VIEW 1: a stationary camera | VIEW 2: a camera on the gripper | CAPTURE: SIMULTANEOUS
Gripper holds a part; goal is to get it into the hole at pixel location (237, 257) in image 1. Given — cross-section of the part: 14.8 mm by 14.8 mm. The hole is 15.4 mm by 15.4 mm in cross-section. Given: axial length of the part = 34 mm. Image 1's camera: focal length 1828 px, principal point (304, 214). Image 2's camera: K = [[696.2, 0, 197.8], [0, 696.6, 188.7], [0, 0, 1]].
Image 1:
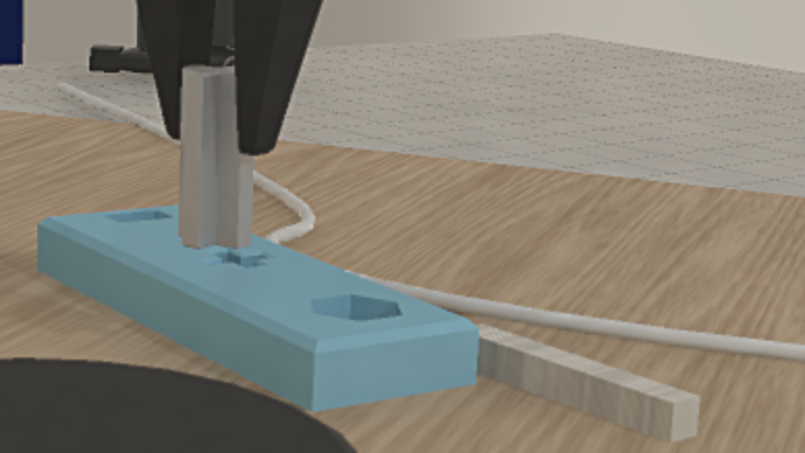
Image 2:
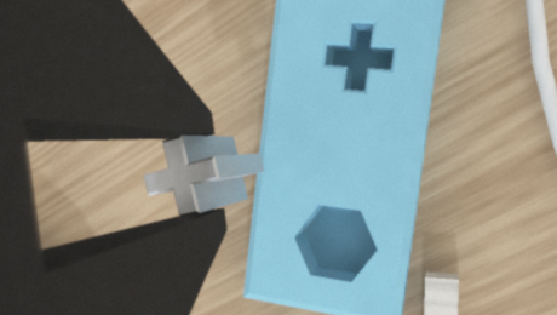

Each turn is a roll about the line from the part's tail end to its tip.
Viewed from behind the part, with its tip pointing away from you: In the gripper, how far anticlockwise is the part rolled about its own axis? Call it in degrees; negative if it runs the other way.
6
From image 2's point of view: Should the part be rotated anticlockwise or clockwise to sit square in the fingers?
clockwise
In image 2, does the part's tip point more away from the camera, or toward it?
away
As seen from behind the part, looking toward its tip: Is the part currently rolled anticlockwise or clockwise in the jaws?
anticlockwise
